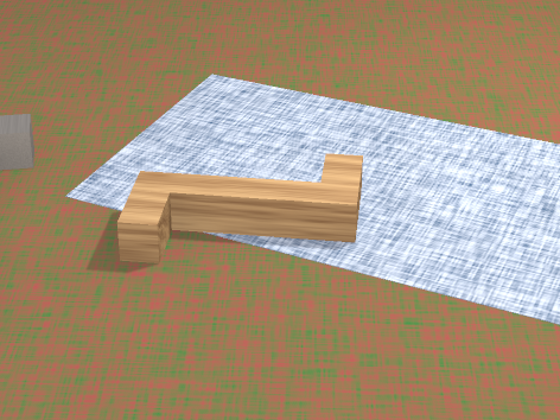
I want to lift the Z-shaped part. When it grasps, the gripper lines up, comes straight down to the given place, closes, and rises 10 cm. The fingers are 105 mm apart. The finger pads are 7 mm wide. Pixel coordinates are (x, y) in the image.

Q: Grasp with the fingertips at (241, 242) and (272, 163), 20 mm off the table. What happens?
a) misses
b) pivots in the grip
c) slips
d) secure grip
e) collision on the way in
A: d
